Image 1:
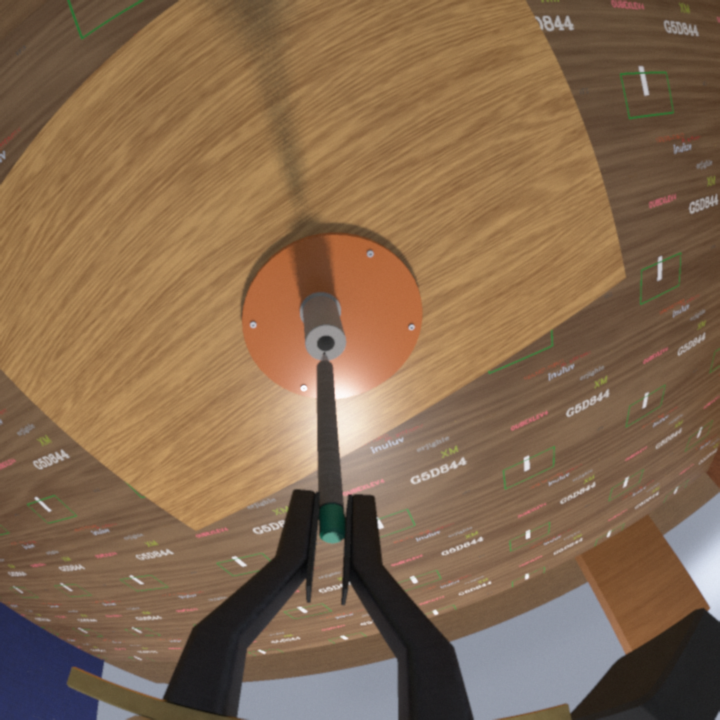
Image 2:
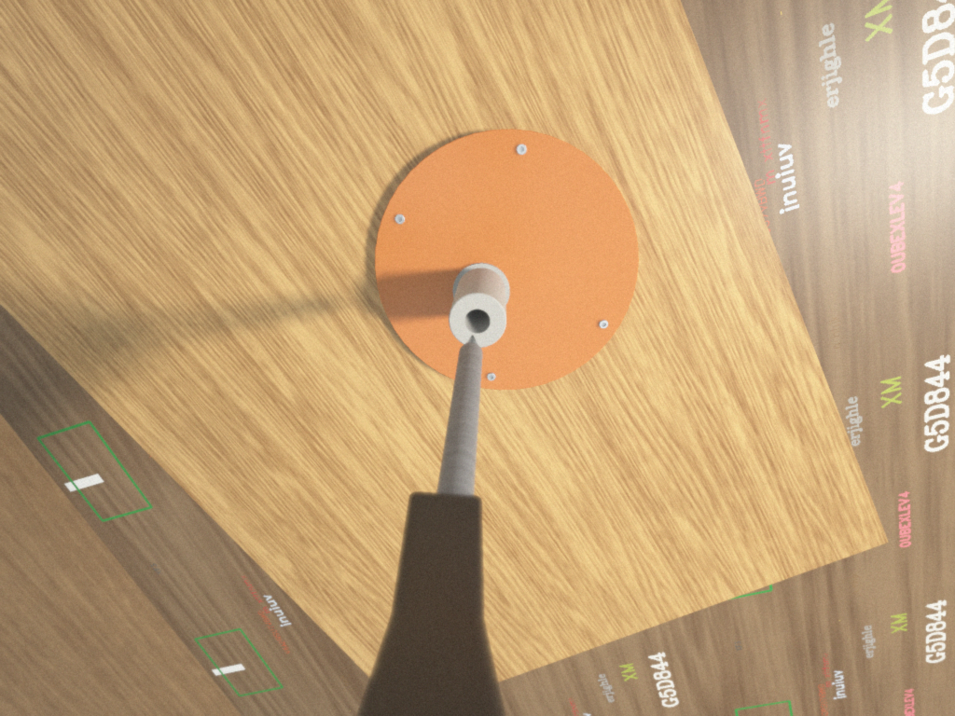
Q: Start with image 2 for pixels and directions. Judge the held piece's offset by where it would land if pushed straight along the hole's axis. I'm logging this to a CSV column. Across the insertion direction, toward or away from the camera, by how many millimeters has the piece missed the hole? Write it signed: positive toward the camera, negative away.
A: -1.9
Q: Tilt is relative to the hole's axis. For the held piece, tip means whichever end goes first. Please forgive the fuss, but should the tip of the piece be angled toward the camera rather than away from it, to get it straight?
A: No
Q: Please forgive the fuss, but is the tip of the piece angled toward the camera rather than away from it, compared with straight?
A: Yes
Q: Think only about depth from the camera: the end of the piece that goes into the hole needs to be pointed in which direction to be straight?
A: Away from the camera
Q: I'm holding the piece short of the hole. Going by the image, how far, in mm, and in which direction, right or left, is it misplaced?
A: 1.0 mm, left
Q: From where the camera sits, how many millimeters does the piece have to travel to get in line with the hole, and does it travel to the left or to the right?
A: 1.0 mm, to the right
